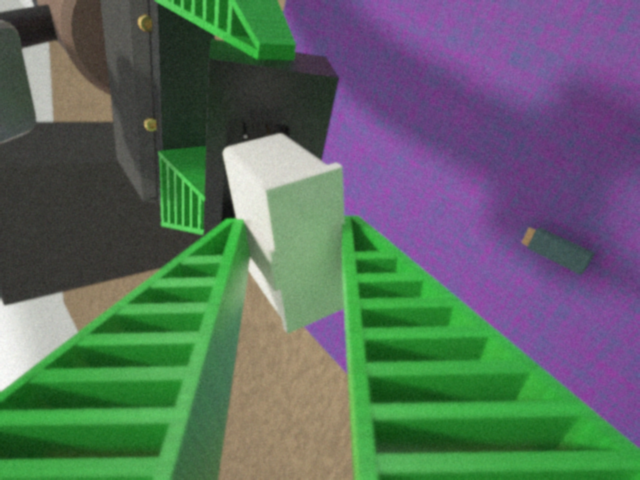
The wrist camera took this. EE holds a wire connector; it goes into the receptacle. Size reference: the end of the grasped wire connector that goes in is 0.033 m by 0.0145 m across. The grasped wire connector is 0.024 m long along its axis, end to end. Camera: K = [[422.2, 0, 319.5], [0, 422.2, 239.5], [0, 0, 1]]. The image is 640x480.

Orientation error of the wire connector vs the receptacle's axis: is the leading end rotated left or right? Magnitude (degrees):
19° left
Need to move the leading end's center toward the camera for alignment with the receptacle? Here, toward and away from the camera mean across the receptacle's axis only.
no
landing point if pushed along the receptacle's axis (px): (261, 178)
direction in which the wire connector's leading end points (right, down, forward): [-0.48, -0.48, 0.73]
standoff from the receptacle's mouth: 1.32 cm
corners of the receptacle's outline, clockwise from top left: (227, 117), (291, 125), (274, 235), (220, 232)
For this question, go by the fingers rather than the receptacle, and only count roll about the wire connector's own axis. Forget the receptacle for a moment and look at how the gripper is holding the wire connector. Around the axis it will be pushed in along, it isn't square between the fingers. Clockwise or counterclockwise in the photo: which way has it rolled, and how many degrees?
counterclockwise, 2 degrees
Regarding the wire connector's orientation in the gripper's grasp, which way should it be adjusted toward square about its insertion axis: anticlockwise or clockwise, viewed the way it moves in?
Clockwise
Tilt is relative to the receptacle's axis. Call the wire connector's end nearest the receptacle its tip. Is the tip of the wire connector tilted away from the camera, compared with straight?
Yes
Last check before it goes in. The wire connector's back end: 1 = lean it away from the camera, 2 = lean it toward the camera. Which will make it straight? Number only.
1
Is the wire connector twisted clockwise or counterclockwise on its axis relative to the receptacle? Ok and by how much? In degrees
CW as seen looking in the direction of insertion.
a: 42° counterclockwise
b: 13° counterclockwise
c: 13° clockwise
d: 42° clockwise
b
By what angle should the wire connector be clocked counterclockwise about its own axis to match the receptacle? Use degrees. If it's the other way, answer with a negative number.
-13
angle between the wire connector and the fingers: 30°
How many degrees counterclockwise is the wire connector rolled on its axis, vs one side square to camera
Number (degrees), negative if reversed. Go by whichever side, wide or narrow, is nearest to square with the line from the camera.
-29
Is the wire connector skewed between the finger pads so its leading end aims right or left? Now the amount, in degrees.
29° left
